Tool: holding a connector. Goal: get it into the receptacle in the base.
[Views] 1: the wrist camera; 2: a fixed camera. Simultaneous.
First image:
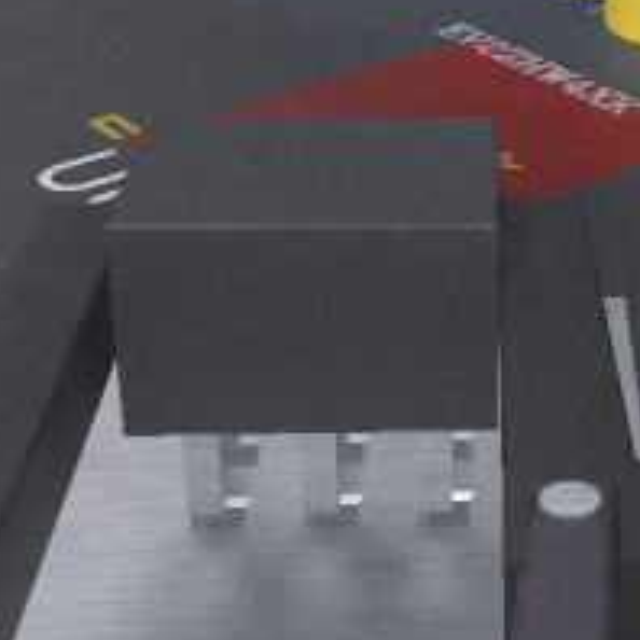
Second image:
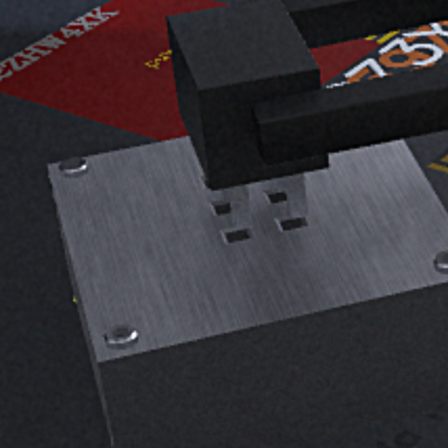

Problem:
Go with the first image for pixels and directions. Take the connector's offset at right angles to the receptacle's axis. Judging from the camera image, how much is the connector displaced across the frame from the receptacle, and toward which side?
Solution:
1.2 mm toward the left
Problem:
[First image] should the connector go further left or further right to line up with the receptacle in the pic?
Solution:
further right
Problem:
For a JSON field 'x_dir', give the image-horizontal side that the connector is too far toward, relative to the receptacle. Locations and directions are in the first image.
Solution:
left
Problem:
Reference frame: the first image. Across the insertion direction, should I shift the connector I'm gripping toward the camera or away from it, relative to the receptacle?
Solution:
I should shift it away from the camera.
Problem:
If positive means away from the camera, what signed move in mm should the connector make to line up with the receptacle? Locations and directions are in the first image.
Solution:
+1.4 mm
